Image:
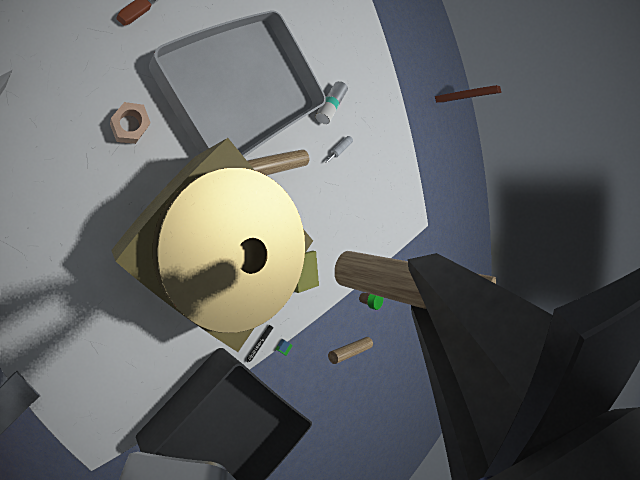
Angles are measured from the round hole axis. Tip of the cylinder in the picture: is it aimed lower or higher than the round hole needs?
higher
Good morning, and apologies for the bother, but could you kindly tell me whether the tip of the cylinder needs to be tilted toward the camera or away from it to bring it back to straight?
Away
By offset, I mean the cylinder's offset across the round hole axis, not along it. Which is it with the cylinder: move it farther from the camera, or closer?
Move it closer to the camera, 20.2 mm.
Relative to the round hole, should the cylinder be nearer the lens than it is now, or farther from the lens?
Nearer
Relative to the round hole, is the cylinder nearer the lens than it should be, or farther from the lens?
Farther
